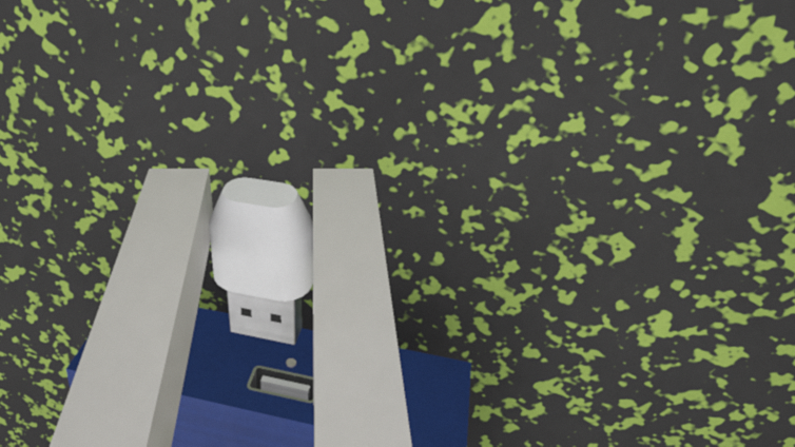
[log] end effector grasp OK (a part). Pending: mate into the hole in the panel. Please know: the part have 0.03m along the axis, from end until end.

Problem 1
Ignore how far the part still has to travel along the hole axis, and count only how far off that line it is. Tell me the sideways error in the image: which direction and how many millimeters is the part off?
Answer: Left, 3.5 mm
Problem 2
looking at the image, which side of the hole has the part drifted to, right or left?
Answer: left
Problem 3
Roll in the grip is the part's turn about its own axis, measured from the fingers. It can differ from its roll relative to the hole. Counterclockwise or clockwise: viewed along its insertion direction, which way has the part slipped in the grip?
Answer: It has slipped clockwise in the grip.
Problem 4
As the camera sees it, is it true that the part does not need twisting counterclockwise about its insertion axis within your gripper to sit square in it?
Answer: No
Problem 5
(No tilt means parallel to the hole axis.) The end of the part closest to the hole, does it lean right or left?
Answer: It leans right.
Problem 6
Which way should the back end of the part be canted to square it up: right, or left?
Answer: It should be canted right.
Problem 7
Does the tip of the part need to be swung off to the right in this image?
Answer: No.
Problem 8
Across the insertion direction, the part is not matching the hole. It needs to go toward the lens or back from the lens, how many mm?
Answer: Back from the lens, 3.2 mm.
